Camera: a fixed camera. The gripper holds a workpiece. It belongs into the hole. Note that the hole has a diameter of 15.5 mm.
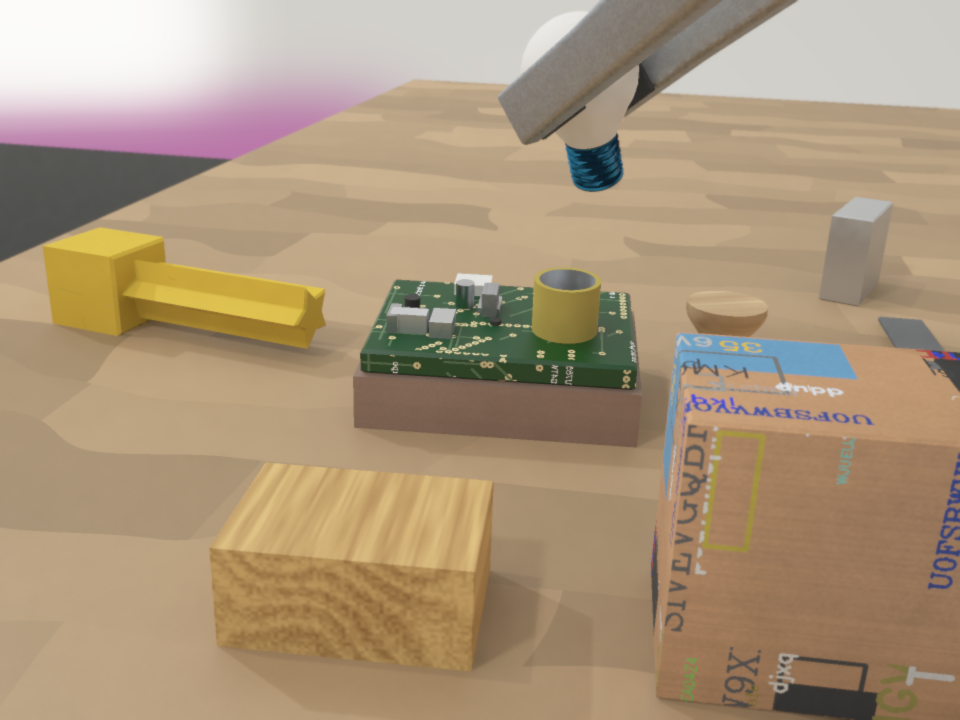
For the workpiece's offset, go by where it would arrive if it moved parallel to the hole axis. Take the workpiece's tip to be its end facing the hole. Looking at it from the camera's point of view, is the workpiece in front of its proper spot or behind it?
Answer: behind
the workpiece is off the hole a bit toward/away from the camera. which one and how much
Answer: away, 4 mm
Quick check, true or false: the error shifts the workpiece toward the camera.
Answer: False
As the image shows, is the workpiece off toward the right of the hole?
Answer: Yes
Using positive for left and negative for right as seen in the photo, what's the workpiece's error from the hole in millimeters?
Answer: -6 mm
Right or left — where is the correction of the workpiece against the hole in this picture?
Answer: Left
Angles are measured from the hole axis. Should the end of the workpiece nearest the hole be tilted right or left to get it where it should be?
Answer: left
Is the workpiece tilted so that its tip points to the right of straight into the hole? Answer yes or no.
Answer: yes
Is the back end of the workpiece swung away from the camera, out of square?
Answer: No
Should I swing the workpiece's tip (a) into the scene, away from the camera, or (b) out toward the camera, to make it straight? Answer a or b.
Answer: b
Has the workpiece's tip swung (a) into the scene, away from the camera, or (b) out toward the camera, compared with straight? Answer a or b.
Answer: a
